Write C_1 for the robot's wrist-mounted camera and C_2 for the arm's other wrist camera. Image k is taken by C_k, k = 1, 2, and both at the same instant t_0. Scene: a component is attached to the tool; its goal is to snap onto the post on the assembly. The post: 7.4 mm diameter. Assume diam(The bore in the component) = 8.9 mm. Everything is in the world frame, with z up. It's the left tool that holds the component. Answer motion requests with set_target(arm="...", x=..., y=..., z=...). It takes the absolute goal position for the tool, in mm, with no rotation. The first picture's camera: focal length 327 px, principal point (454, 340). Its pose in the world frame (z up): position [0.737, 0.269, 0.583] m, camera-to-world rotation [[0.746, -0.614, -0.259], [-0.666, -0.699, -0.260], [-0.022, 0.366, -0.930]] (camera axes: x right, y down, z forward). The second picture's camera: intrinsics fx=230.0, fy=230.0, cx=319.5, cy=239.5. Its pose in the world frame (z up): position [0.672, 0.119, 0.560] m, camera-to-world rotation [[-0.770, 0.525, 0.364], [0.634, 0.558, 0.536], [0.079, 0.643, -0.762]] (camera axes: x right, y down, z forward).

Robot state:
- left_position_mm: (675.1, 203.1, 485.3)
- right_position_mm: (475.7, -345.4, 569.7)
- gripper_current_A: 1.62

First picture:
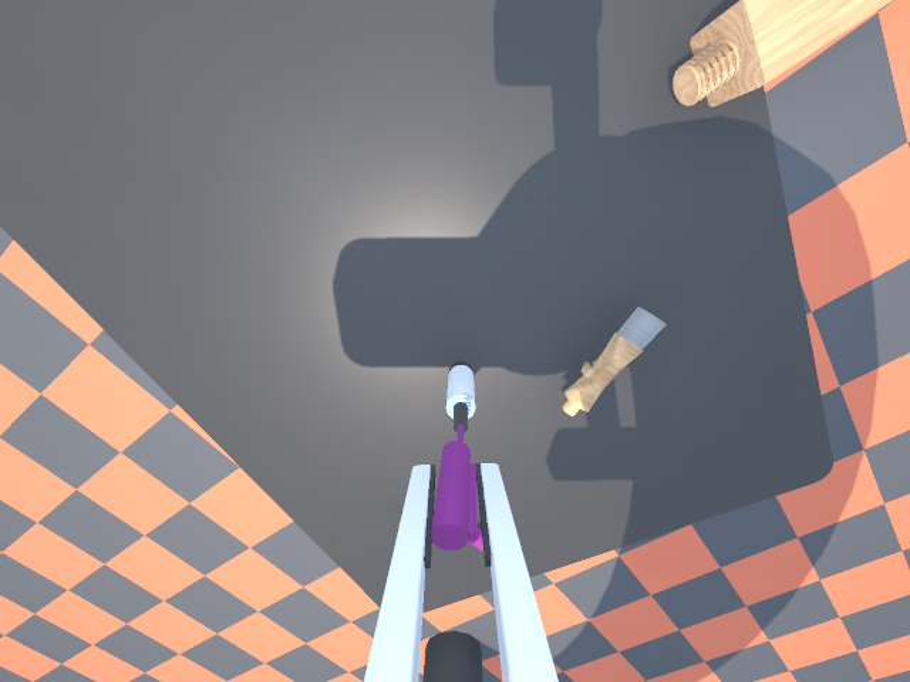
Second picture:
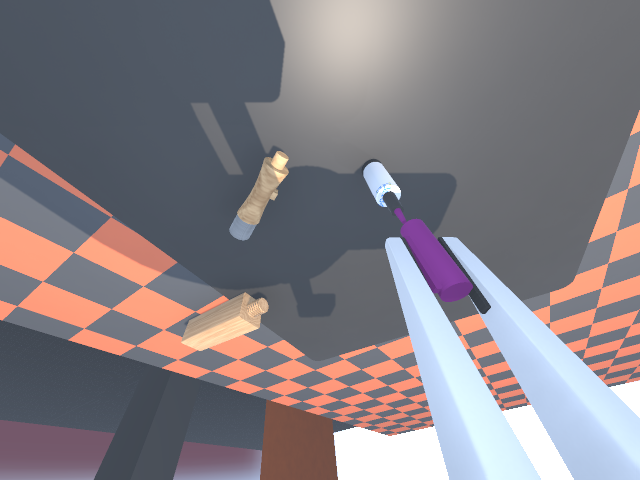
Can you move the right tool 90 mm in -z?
set_target(arm="right", x=475.7, y=-345.4, z=479.7)
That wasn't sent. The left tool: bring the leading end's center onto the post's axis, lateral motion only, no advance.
set_target(arm="left", x=676.6, y=202.4, z=485.3)
